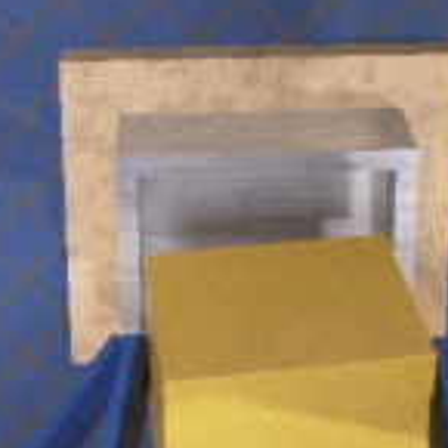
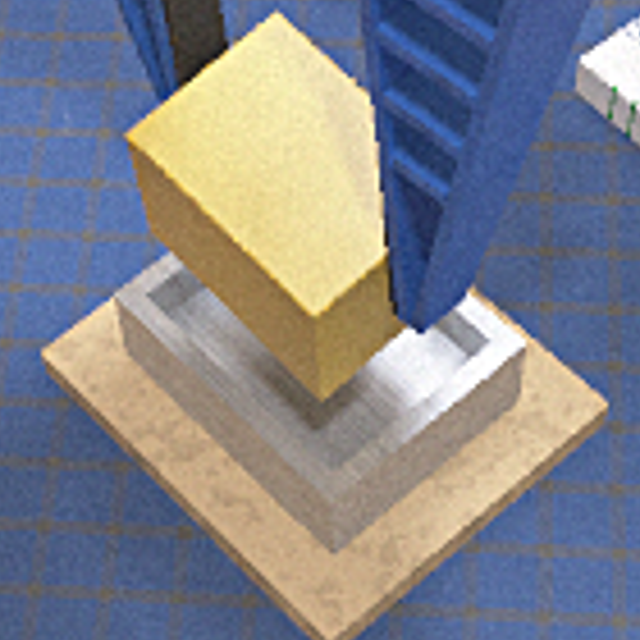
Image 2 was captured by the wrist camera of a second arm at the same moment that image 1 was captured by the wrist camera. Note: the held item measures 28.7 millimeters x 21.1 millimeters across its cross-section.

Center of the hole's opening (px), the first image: (267, 261)
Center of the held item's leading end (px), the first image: (264, 316)
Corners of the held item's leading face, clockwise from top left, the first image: (143, 254), (384, 232), (376, 373), (147, 398)
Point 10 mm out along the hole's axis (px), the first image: (272, 303)
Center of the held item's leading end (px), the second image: (304, 256)
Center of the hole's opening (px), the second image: (316, 318)
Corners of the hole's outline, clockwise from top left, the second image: (145, 295), (302, 177), (493, 342), (332, 473)
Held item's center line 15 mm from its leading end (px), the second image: (298, 193)
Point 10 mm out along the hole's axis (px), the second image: (314, 270)
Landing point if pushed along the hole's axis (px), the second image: (307, 314)
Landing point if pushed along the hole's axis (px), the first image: (258, 265)
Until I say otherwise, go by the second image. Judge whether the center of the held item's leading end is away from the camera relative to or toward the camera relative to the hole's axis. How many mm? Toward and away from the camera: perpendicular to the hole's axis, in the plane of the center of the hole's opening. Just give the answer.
1 mm away
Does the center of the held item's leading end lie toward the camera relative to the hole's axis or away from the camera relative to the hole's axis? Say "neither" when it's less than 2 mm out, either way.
neither
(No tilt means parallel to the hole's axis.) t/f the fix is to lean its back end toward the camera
false
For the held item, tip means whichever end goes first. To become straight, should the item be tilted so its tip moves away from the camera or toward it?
It should be tilted so its tip moves toward the camera.
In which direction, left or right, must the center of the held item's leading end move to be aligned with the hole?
Right
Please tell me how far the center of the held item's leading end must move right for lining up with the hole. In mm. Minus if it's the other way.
1
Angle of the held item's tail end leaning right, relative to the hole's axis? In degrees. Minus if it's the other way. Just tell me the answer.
-1
